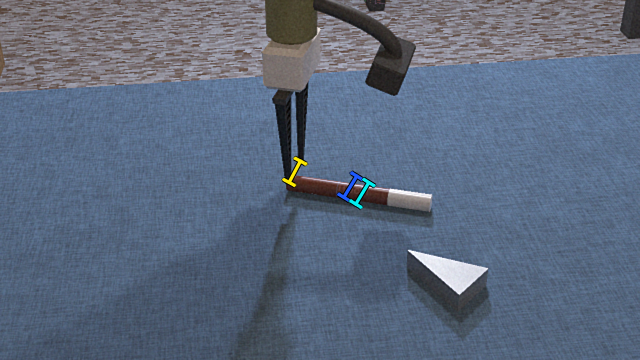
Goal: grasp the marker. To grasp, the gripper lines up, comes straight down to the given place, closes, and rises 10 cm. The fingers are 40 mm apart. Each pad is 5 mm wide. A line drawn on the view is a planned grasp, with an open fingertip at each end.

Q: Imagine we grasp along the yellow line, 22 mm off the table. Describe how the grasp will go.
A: The fingers miss it, and close on air.
